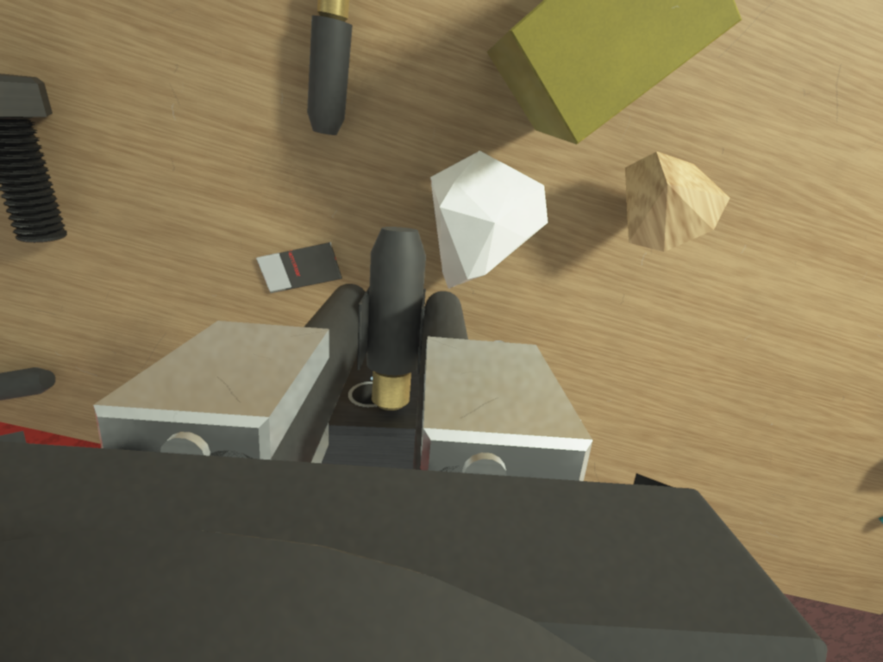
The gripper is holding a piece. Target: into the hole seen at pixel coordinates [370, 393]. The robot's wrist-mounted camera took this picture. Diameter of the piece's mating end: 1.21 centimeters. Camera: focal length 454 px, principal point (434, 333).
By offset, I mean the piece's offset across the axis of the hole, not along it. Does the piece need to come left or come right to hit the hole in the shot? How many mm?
Left, 7 mm

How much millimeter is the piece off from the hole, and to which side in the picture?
7 mm to the right
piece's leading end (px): (390, 403)
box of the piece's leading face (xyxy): [377, 397, 403, 410]
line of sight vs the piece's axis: 62°

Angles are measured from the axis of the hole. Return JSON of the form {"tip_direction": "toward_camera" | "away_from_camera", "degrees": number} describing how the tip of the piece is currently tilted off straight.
{"tip_direction": "toward_camera", "degrees": 8}

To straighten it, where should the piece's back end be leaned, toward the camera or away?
It should be leaned toward the camera.
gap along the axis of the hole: 0.002 m

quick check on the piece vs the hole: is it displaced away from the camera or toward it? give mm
toward the camera, 9 mm

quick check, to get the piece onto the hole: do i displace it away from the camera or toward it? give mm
away from the camera, 9 mm
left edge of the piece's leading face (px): (377, 403)
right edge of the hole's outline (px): (388, 393)
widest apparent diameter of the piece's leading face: 26 px
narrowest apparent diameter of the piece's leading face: 12 px
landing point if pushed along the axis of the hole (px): (390, 408)
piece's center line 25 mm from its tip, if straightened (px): (390, 336)

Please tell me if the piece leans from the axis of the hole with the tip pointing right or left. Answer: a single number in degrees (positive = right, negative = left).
-3
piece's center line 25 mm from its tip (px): (394, 331)
